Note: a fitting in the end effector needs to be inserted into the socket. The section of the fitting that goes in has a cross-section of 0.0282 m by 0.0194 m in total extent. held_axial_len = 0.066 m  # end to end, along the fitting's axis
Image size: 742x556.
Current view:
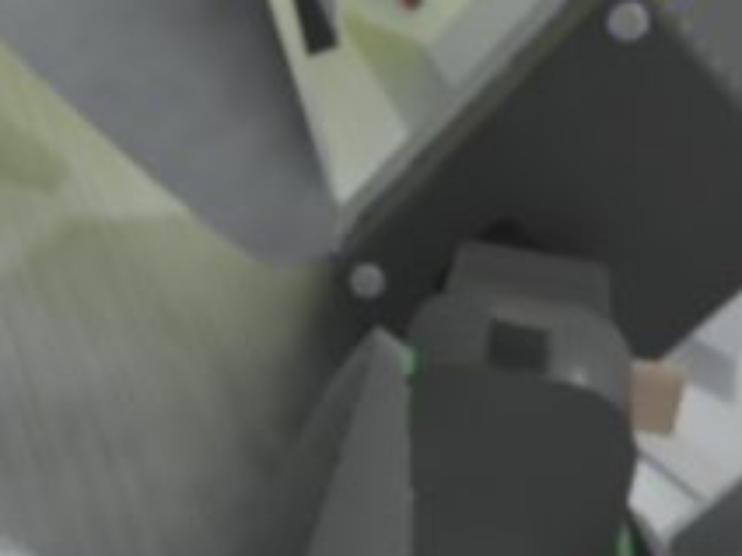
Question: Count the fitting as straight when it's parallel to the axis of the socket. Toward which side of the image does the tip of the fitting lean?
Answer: Right
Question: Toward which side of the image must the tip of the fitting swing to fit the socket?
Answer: Left
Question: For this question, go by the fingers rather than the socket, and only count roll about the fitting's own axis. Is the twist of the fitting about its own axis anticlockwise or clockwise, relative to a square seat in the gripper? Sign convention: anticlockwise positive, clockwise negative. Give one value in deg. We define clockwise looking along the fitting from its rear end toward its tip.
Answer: 31
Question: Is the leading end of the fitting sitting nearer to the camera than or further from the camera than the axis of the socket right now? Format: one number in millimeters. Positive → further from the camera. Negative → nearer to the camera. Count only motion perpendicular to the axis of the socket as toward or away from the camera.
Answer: -3.5
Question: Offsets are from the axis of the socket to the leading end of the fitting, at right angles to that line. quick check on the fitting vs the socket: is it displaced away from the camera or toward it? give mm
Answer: toward the camera, 3.5 mm
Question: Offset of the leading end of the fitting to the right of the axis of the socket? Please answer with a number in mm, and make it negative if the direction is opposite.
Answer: 1.1
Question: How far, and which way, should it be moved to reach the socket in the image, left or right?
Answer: 1.1 mm left
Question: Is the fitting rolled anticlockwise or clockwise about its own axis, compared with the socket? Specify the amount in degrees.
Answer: anticlockwise, 36 deg
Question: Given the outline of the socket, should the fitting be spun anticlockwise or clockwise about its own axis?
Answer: clockwise
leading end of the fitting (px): [527, 298]
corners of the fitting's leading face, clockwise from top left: [463, 240], [607, 264], [588, 354], [450, 330]
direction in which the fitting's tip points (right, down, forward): [0.08, -0.44, 0.89]
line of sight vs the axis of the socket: 23 deg
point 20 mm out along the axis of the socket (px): [521, 345]
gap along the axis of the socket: 6.8 mm
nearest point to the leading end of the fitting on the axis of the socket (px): [521, 315]
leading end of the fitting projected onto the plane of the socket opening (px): [526, 284]
